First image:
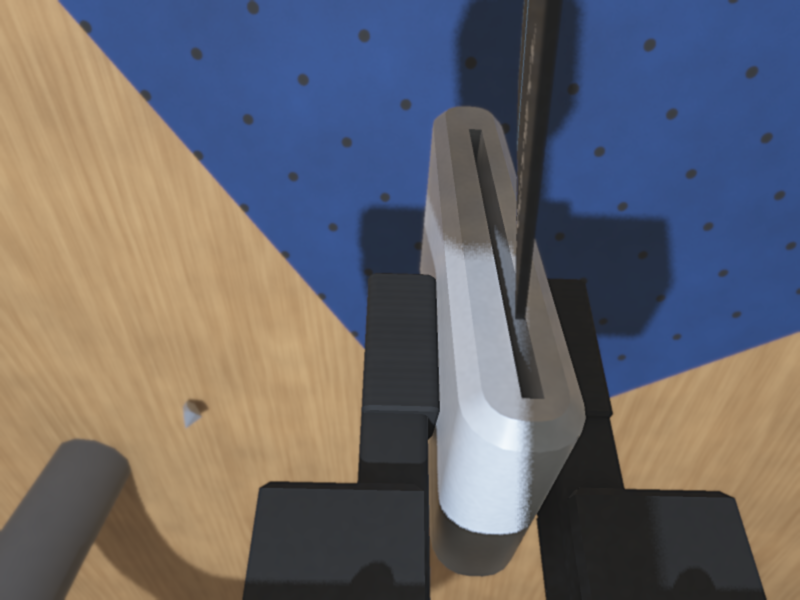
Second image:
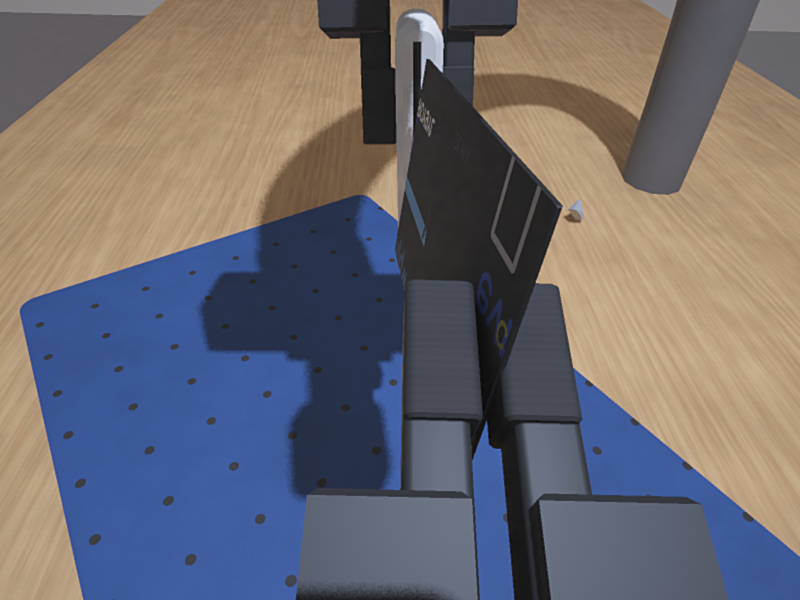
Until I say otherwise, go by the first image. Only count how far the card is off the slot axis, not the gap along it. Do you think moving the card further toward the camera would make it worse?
No
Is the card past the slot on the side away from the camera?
Yes
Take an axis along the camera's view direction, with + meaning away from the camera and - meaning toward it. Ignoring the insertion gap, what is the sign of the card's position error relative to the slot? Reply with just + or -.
+
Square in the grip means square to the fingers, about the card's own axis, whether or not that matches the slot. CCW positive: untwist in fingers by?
+7°
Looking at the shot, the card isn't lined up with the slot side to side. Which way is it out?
Right
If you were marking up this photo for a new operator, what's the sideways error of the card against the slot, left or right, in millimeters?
Right, 1.5 mm
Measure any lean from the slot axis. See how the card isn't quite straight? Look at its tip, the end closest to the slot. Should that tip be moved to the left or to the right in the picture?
Left
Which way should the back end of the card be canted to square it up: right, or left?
It should be canted right.
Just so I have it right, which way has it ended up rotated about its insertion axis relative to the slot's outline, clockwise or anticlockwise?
Clockwise
